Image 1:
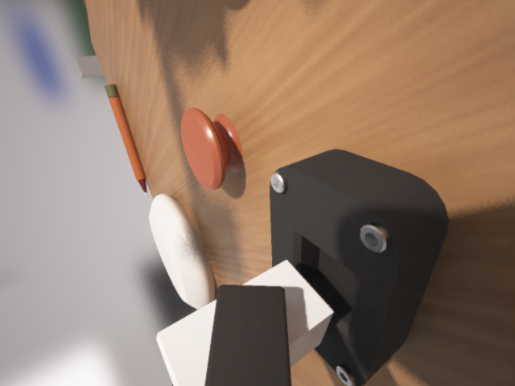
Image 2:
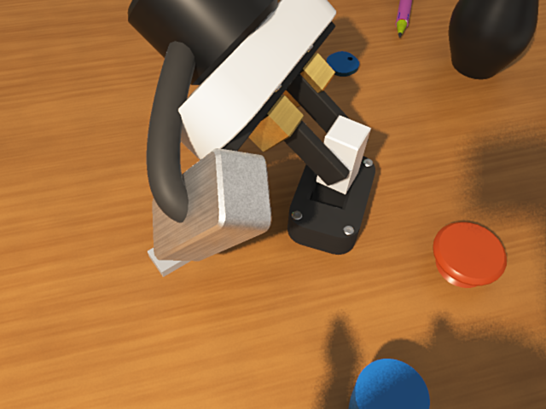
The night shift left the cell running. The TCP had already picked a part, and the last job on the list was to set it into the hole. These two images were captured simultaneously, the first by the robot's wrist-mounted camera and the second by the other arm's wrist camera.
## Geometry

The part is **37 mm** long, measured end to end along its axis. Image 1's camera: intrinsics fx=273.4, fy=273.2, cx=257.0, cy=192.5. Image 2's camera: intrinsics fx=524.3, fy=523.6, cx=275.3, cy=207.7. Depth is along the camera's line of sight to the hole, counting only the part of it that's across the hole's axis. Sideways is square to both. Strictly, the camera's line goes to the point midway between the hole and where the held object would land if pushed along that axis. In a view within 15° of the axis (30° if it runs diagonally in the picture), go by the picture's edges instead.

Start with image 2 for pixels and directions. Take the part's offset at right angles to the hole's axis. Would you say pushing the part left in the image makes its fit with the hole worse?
No
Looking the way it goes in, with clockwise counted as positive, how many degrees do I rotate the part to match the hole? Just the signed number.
-10
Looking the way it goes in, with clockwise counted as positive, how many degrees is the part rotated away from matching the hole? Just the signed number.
+10
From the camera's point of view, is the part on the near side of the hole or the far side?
The far side.
